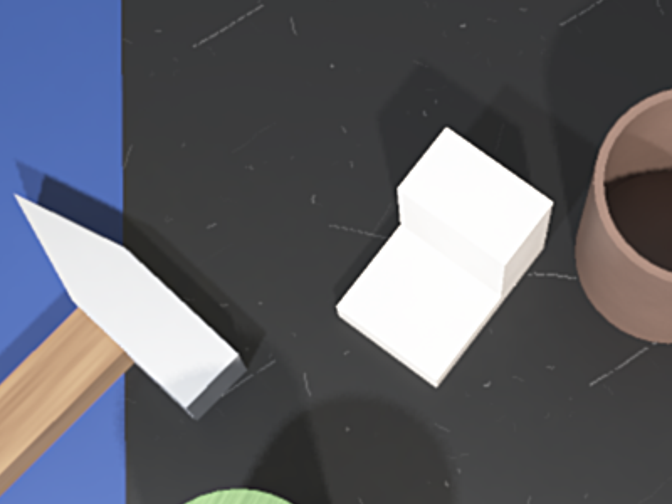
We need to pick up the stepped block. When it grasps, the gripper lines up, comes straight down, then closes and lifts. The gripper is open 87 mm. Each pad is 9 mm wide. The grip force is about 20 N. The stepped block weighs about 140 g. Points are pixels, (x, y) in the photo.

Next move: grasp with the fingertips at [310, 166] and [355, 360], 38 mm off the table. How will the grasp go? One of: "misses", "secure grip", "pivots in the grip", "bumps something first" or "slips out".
misses
